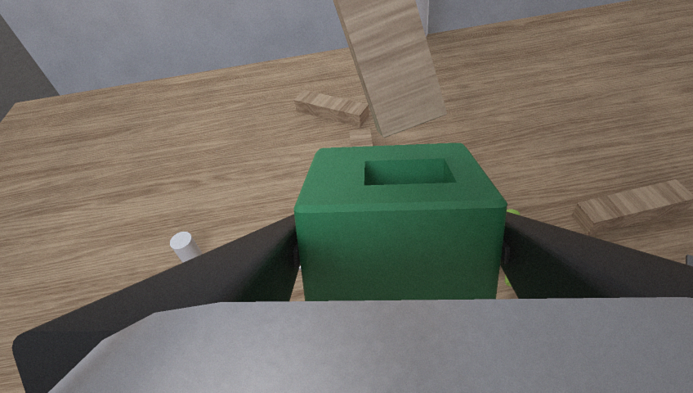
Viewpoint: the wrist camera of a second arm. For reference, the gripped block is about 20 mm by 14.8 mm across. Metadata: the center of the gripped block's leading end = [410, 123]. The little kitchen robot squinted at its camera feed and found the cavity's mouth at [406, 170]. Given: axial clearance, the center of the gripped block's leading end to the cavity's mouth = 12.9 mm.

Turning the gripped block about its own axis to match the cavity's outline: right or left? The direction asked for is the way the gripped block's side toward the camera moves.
Left
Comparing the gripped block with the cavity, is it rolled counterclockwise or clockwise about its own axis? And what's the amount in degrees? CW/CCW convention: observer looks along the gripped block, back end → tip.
Counterclockwise, 7°
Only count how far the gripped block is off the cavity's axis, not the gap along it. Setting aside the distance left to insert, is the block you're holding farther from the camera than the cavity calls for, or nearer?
Farther
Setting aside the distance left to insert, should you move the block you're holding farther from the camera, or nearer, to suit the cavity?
Nearer
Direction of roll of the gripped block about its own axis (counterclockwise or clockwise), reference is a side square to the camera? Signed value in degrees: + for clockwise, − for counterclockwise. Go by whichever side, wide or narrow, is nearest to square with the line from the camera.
-9
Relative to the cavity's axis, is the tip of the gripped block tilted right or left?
Right
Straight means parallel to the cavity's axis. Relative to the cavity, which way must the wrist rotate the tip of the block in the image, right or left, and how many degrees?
Left, 17 degrees
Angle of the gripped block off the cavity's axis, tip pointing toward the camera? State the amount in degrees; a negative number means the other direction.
4
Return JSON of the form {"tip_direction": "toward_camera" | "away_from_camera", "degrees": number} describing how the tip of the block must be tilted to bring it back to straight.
{"tip_direction": "away_from_camera", "degrees": 4}
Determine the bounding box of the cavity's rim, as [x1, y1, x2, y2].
[364, 158, 456, 185]
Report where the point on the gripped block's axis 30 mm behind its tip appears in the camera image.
[380, 26]
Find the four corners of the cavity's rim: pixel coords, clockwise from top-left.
[364, 161], [444, 158], [456, 182], [364, 185]
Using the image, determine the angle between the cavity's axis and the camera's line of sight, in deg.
69°
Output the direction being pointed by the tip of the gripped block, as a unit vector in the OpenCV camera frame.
[0.34, 0.90, 0.29]
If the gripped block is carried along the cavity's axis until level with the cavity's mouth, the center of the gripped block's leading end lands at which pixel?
[410, 162]
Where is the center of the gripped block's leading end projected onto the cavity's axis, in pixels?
[407, 130]
